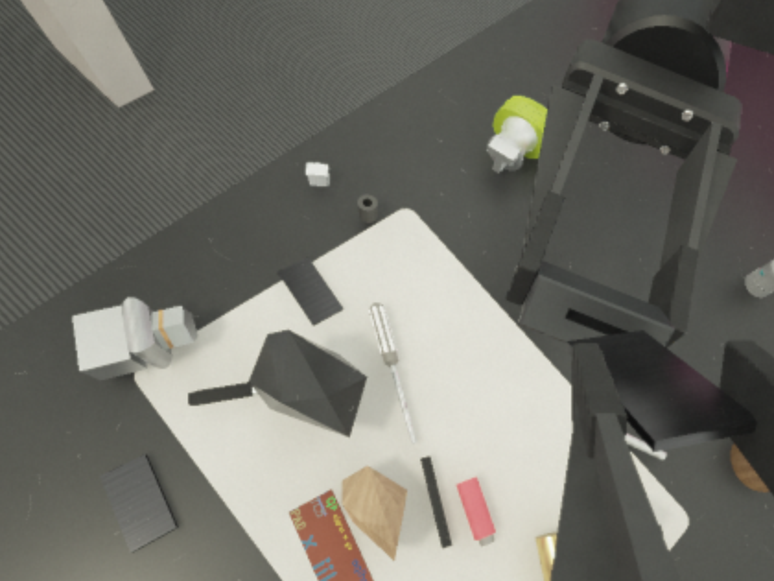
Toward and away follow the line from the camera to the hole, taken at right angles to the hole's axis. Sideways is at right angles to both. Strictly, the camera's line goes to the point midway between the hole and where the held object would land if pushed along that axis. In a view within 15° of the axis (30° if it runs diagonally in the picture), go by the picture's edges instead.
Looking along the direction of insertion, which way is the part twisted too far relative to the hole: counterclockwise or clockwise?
counterclockwise

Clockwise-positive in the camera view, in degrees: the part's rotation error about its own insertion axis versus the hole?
-23°

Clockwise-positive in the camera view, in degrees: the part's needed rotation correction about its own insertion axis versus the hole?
23°

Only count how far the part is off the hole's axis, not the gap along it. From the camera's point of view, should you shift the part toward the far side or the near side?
The near side

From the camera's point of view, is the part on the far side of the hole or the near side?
The far side

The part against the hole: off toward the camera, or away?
away

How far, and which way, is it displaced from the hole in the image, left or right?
0.9 mm left

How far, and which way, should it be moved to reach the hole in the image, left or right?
0.9 mm right

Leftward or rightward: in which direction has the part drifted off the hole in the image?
Leftward

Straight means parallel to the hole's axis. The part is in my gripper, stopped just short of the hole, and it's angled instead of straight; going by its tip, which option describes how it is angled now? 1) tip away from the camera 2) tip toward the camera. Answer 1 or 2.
2

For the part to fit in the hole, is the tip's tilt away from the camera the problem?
No

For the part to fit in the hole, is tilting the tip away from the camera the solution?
Yes

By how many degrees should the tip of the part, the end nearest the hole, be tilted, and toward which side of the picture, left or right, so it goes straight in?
17° to the right
